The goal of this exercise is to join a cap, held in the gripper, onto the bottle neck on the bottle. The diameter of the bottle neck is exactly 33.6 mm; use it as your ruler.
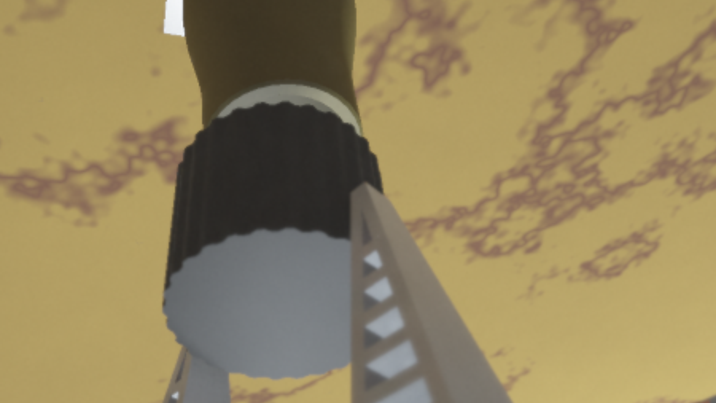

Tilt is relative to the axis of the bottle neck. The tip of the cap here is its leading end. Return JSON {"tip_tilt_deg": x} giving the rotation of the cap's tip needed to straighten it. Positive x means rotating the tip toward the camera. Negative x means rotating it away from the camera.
{"tip_tilt_deg": 3}

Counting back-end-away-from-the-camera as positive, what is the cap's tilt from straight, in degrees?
-3 degrees

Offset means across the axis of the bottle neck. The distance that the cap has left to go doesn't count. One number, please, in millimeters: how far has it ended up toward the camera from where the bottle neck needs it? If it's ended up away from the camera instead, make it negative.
+1.7 mm

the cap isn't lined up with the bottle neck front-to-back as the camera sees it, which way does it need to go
back, away from the camera

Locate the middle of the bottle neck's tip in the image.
(284, 150)

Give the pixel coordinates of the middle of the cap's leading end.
(279, 188)

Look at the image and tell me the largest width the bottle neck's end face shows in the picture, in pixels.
155

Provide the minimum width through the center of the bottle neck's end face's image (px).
120

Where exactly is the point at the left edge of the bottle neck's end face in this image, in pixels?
(207, 158)

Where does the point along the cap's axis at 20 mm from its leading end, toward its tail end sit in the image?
(280, 263)

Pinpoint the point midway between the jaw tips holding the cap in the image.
(281, 265)

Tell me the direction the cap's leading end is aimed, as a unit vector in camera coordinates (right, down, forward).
[-0.03, -0.77, 0.63]

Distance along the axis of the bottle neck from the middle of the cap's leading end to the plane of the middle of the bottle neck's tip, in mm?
12.8 mm

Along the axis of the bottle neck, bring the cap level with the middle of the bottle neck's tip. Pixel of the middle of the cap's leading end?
(274, 144)
